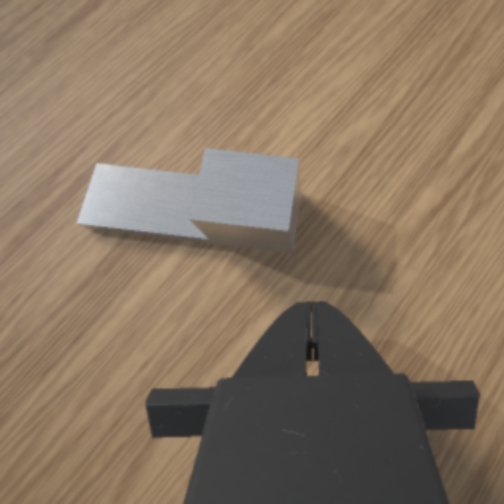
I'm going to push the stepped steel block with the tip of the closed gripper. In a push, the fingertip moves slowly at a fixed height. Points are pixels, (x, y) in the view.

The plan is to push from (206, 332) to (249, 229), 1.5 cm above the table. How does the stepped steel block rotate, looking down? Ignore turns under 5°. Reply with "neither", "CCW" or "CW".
CCW
